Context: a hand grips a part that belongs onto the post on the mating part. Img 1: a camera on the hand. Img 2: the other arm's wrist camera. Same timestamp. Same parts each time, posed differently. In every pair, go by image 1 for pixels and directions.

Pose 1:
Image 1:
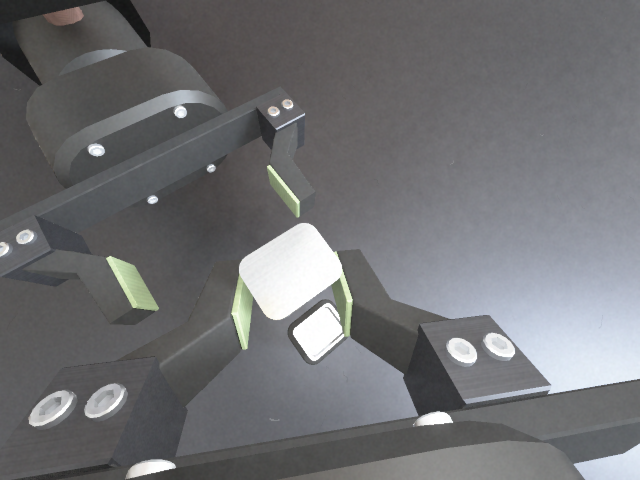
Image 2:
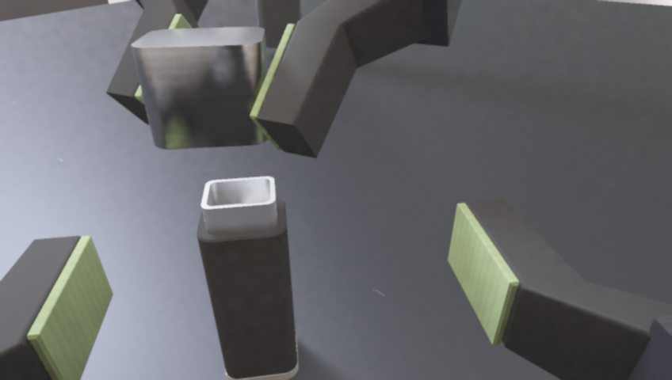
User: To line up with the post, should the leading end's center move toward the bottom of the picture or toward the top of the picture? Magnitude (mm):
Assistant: Down, 18 mm
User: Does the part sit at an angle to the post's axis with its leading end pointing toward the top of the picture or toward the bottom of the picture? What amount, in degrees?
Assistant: Up, 2 deg
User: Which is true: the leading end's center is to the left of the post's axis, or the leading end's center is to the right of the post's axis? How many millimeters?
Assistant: Left, 13 mm

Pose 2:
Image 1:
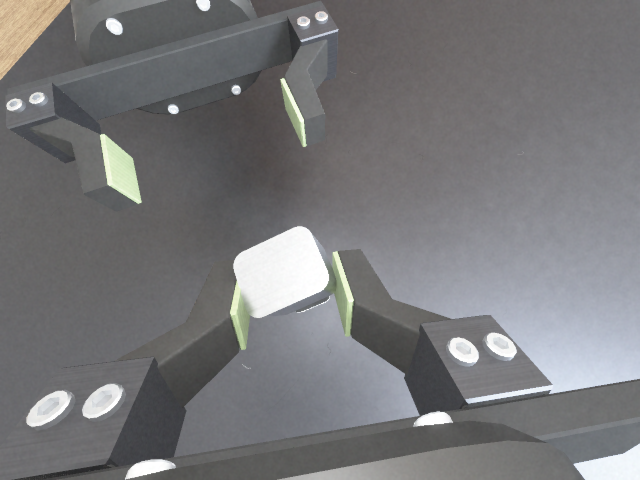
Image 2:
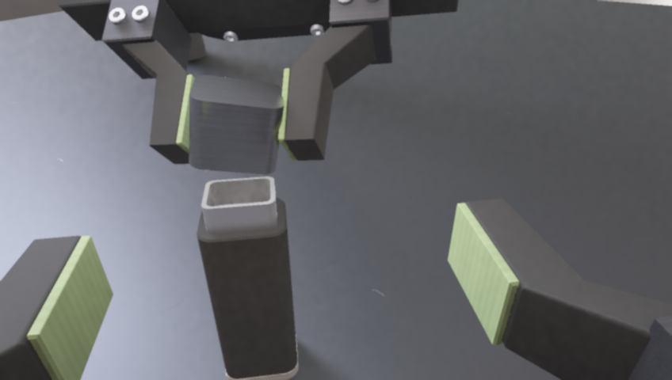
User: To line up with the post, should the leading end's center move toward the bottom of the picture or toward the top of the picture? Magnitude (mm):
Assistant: Up, 4 mm
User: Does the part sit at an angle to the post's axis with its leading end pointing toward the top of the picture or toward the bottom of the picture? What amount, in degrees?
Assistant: Up, 2 deg
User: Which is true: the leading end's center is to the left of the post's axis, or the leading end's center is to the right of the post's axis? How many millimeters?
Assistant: Right, 2 mm
